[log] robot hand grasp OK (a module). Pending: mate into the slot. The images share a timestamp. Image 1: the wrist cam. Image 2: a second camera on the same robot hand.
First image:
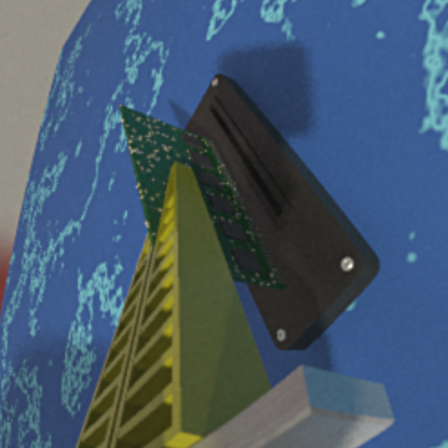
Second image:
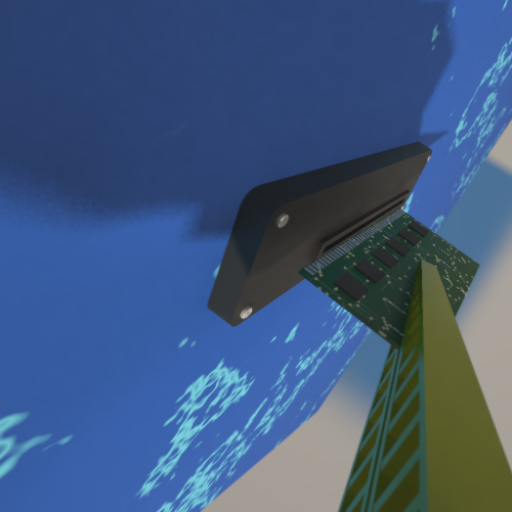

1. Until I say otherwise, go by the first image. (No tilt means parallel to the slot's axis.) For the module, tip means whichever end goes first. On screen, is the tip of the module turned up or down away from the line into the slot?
down
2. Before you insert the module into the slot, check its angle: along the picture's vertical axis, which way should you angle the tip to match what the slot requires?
Up
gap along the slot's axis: 6.3 mm
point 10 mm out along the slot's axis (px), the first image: [221, 143]
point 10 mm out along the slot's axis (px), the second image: [389, 231]
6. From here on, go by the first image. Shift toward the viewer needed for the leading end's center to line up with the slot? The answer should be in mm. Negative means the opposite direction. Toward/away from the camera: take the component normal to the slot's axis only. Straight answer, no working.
-23.8
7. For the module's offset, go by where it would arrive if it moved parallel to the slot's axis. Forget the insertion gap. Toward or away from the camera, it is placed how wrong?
Too much toward the camera
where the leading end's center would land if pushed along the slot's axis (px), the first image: [255, 206]
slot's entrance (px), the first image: [239, 150]
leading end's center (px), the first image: [243, 203]
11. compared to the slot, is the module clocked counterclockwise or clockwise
clockwise
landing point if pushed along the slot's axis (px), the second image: [348, 224]
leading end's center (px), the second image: [361, 232]
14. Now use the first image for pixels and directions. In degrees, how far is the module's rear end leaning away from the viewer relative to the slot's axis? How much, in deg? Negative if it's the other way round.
-1
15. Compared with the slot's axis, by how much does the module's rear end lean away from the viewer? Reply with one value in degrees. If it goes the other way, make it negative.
-1
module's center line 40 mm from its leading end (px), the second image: [442, 292]
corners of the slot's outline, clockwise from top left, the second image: [325, 247], [405, 197], [403, 202], [322, 254]
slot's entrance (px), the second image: [372, 220]
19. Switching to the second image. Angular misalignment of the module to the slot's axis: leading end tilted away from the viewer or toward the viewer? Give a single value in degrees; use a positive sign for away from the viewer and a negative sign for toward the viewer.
-1
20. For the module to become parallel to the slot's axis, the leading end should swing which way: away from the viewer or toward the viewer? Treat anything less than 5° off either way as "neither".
neither
